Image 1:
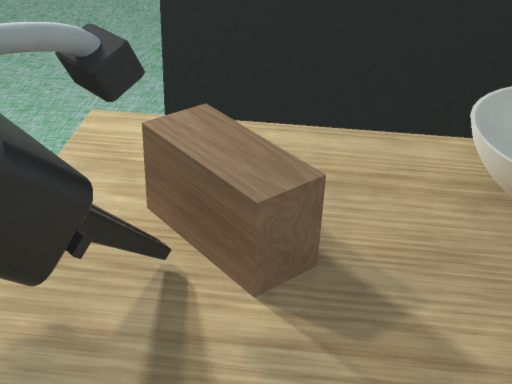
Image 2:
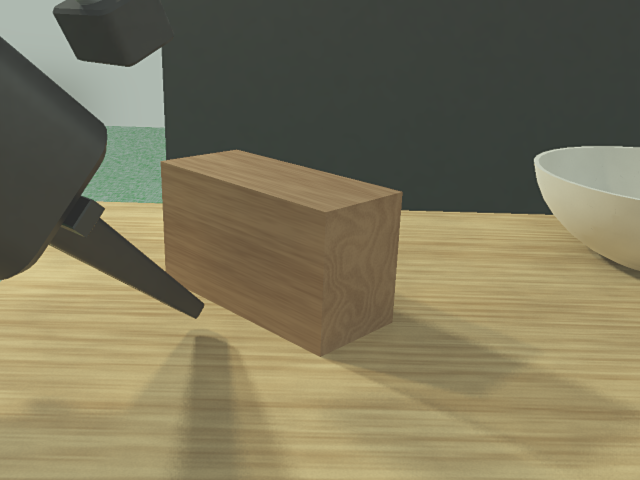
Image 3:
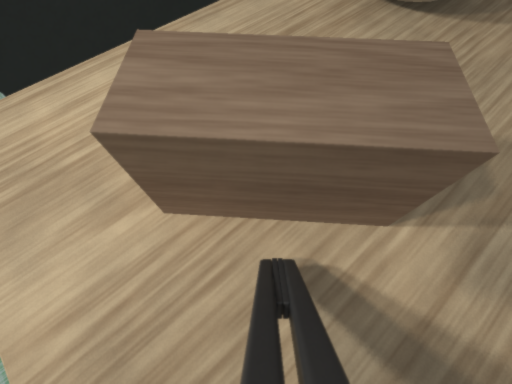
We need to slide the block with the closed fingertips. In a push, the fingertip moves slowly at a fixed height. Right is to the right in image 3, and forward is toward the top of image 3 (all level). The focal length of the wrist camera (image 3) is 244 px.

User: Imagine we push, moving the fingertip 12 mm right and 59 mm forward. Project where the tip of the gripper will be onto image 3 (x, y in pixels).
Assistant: [293, 160]

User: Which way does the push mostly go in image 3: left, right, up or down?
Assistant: up

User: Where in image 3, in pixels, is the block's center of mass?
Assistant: [281, 142]

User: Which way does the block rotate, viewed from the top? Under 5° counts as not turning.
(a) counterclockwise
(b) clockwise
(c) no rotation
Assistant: a

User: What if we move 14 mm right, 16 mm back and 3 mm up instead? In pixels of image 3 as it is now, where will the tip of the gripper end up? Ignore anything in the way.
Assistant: [311, 301]

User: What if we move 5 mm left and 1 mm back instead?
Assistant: [266, 266]

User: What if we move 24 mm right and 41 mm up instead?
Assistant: [363, 241]
